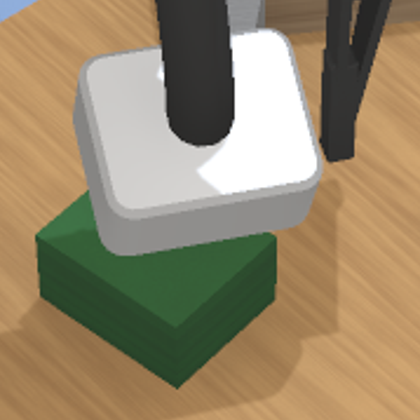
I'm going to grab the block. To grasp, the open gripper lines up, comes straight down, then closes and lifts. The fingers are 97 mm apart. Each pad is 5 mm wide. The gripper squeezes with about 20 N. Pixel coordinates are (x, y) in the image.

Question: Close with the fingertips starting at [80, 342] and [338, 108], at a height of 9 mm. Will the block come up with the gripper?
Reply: Yes
